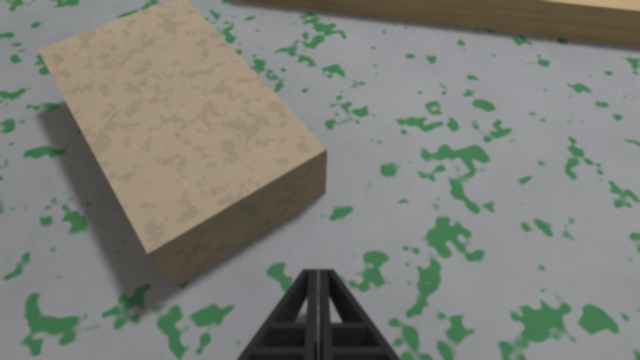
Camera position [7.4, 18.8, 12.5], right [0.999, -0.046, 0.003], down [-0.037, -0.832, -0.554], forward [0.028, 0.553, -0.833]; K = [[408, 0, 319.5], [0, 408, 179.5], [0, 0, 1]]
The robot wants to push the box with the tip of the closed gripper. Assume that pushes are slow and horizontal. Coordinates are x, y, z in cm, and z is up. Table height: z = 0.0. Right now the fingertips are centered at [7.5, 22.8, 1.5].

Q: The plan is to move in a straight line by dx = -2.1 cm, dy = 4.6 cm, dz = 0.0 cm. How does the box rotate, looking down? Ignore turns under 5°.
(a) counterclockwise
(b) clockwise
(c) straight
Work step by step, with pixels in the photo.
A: The push goes from [318, 280] to [249, 153].
In the photo, it goes mostly up.
The center of mass is at [179, 120].
The push's line passes right of the center of mass.
Pushing up, right of the center of mass, turns it counterclockwise.
Answer: a

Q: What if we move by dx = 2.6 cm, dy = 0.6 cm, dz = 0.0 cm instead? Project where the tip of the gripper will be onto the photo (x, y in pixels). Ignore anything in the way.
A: [406, 256]

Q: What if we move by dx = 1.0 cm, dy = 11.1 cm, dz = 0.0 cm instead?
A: [329, 29]
